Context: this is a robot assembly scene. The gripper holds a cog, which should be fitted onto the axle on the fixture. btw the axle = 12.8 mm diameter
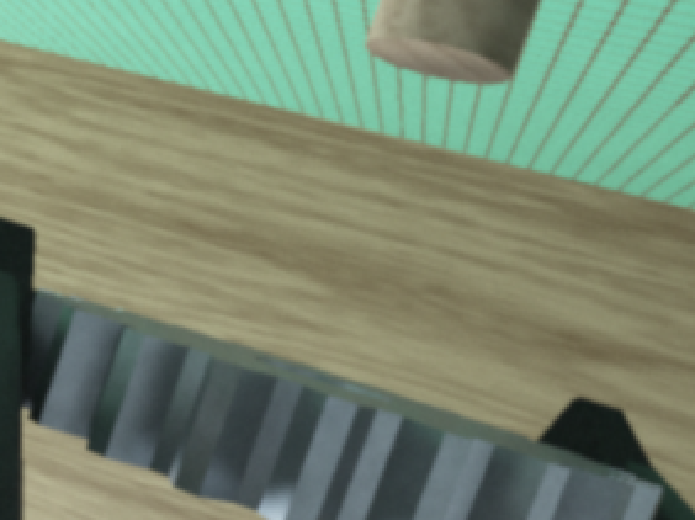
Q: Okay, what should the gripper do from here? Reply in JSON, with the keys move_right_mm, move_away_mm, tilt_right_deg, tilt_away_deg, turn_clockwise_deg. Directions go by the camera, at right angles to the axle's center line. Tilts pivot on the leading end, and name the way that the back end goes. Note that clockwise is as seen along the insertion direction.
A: {"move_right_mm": 0.0, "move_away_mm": 0.1, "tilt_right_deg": 0, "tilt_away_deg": 0, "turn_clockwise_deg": 0}

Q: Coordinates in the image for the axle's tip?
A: (436, 61)

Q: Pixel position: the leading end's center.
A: (322, 378)

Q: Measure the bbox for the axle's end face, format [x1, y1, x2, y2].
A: [365, 37, 511, 84]

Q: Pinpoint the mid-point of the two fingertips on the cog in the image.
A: (295, 342)

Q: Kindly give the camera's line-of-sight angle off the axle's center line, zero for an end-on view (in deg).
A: 77.2

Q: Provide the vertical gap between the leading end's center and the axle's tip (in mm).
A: 30

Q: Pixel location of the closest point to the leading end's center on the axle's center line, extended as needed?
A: (323, 378)

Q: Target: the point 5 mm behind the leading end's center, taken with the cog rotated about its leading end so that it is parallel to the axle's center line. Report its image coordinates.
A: (304, 429)

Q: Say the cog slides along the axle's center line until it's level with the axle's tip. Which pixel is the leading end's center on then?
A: (435, 61)
